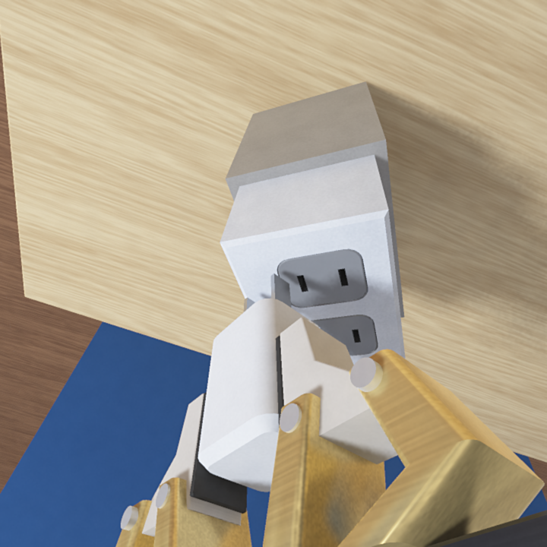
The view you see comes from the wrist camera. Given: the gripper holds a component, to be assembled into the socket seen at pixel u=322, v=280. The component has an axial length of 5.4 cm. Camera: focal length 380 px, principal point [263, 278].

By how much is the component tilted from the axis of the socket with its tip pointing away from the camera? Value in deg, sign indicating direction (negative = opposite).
+2.1
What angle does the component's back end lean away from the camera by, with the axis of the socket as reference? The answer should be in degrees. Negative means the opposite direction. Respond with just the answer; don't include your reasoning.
-2.1
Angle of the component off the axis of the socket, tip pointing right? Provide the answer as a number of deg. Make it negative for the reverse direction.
-6.7
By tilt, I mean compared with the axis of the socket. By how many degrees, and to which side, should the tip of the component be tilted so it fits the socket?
6.7° to the right
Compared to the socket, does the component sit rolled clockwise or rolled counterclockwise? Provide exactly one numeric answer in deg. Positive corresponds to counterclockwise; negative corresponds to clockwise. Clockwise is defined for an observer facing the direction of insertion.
+32.0
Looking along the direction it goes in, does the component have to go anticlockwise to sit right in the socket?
No
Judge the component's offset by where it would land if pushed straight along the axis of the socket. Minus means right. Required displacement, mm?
-17 mm
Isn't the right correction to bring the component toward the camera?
Yes
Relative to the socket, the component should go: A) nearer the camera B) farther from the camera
A
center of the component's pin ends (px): [266, 291]
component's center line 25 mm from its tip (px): [267, 353]
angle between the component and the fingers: 0.0°
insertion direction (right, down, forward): [0.11, -0.65, 0.75]
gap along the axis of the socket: 3 mm
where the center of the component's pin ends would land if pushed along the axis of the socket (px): [267, 284]
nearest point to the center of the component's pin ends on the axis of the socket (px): [322, 287]
